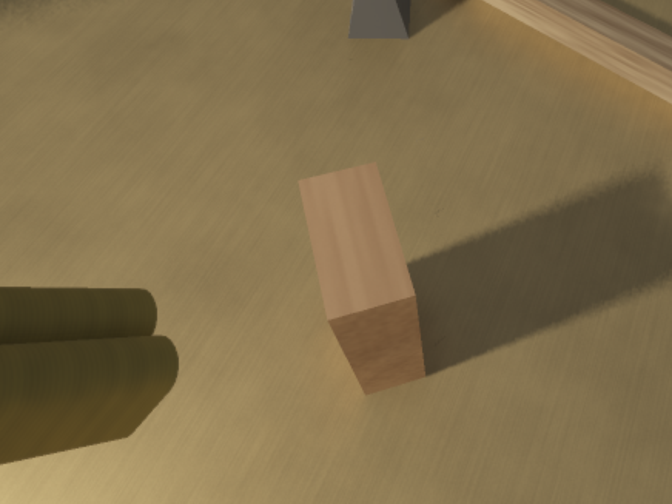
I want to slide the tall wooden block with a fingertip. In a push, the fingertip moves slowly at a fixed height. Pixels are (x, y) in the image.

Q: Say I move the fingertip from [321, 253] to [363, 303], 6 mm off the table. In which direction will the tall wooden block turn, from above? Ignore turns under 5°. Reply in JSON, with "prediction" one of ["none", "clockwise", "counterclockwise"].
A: {"prediction": "none"}
